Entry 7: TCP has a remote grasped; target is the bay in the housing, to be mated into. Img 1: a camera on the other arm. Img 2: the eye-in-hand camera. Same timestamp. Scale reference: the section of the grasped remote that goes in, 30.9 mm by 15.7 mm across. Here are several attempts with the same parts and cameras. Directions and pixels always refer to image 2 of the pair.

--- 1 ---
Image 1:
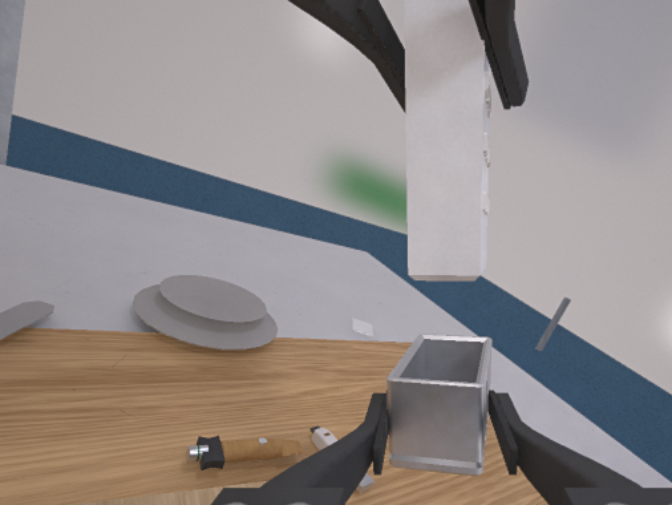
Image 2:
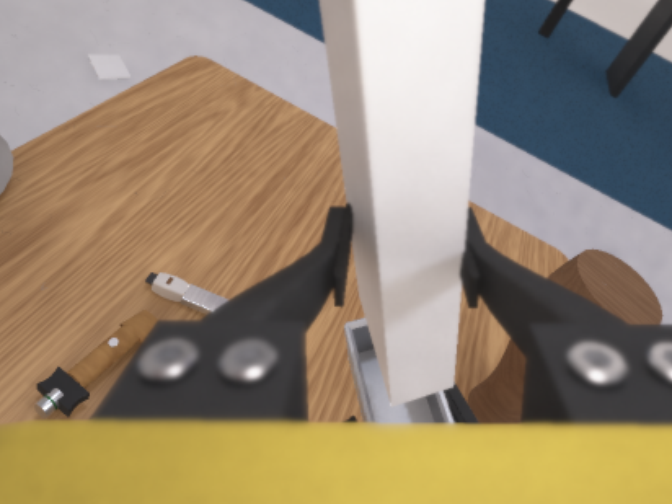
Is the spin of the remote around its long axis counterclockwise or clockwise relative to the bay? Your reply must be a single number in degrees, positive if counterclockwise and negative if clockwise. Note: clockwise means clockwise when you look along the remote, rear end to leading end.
0
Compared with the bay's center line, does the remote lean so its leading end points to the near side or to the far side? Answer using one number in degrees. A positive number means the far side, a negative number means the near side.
-3
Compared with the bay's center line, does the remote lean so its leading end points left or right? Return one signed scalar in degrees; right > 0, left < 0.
+2
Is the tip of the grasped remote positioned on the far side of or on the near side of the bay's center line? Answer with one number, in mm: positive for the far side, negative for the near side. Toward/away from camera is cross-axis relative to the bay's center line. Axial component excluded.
-0.9
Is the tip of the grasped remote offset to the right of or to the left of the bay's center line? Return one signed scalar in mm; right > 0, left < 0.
+1.9
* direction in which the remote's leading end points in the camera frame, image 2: [0.05, 0.78, 0.62]
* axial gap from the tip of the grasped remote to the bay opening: 21.7 mm

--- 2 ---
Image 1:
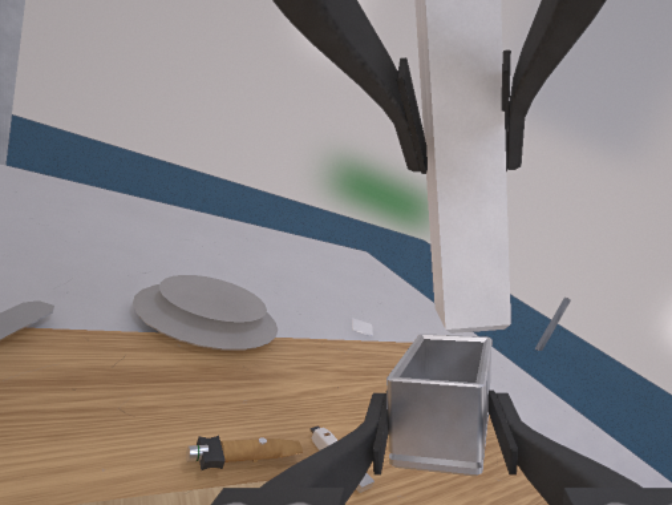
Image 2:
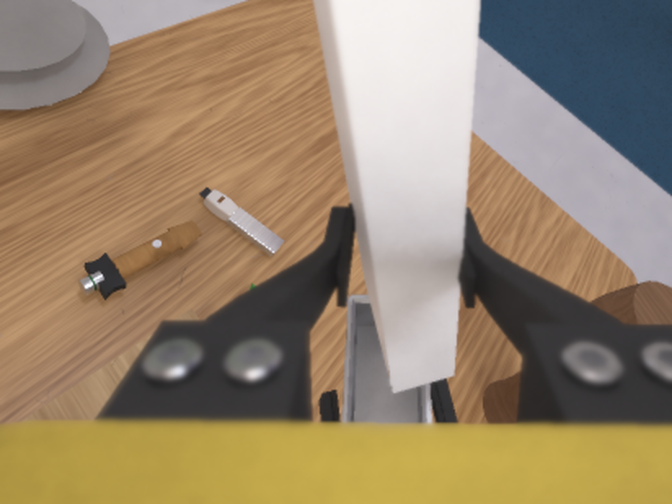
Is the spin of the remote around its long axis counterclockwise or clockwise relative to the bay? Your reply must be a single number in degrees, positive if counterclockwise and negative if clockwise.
+14
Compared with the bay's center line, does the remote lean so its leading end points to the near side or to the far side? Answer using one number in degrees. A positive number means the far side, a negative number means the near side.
-2
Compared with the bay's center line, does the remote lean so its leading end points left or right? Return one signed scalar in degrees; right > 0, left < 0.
+4
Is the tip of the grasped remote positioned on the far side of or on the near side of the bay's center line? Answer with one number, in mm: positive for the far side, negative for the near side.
+6.2
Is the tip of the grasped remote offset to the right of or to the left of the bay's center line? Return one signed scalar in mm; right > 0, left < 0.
+4.8
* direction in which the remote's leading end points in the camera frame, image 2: [0.07, 0.72, 0.69]
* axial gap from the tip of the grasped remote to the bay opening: 8.4 mm

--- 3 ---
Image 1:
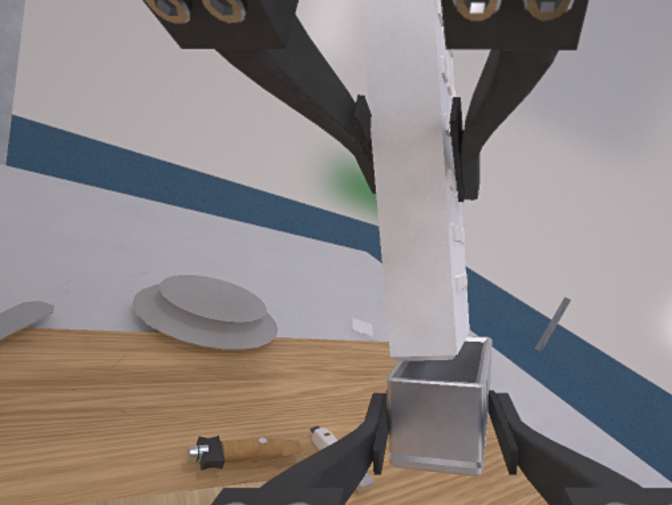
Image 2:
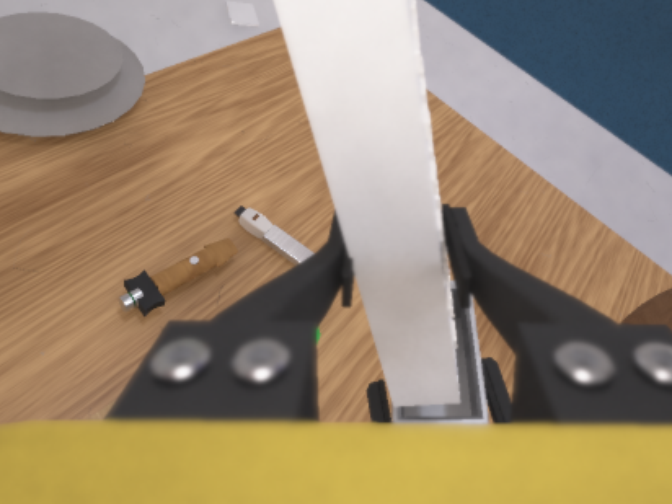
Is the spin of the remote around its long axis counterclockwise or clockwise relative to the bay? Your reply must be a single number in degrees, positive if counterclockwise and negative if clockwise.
0
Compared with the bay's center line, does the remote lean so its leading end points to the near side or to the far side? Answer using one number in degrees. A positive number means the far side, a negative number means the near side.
-6
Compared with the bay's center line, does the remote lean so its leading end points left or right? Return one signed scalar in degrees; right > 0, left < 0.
+6
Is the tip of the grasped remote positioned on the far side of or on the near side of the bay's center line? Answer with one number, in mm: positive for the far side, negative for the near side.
-1.2
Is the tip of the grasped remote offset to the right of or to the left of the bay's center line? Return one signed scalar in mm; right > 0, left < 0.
-2.8
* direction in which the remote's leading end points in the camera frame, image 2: [0.16, 0.80, 0.58]
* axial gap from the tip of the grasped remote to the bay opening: 2.2 mm

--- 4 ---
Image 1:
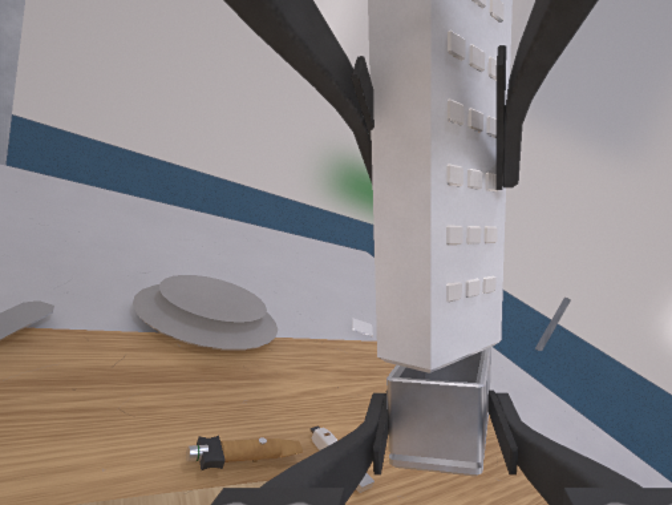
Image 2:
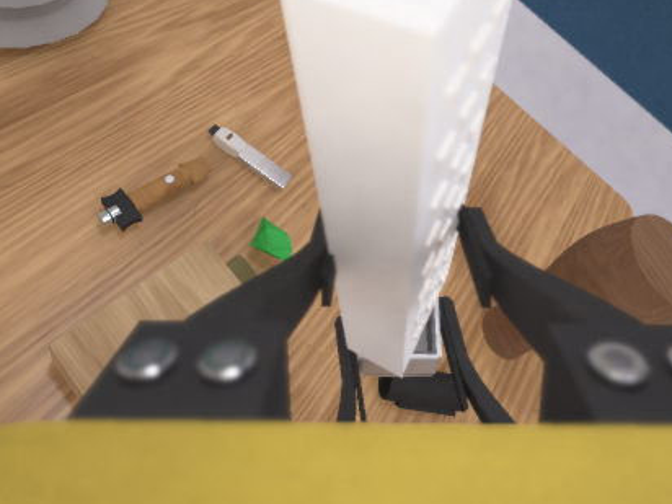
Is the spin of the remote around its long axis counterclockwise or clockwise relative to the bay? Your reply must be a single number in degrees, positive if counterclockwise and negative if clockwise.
-27
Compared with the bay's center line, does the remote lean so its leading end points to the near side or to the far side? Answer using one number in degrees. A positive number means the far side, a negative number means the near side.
-3
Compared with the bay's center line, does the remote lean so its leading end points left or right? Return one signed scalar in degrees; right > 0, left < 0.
+1
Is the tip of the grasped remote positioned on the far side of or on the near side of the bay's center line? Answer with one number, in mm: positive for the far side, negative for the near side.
-7.2
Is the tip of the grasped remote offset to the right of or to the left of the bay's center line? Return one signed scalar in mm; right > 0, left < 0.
+1.1
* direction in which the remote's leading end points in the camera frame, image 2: [0.01, 0.63, 0.77]
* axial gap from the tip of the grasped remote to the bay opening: 2.9 mm

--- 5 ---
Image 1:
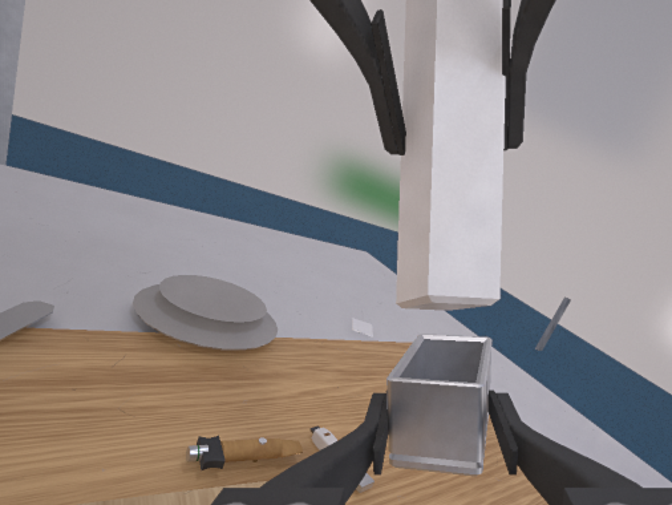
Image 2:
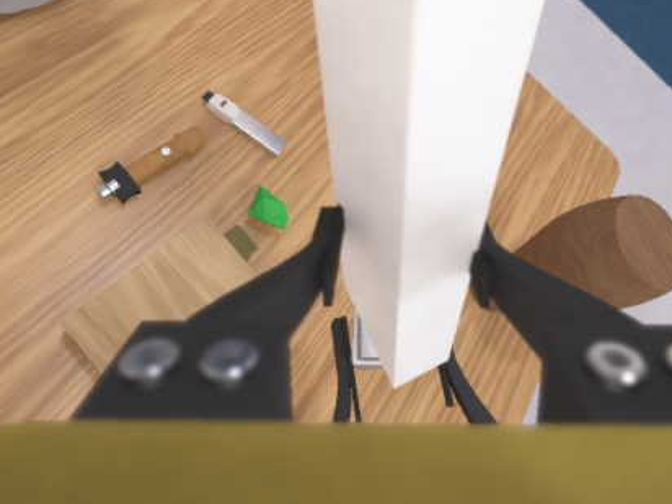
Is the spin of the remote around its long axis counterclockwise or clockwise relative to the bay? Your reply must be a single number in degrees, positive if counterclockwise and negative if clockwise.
+27
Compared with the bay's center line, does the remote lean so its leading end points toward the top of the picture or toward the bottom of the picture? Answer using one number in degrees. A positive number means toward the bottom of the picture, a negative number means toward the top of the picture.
+16
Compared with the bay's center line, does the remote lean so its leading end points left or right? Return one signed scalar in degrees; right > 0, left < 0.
+1
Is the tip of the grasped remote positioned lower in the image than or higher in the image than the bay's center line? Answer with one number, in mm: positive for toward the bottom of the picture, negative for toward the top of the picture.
+8.8
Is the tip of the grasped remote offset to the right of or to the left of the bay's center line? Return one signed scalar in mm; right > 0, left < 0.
-0.1
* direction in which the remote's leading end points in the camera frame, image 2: [0.00, 0.69, 0.72]
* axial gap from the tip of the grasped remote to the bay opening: 15.1 mm
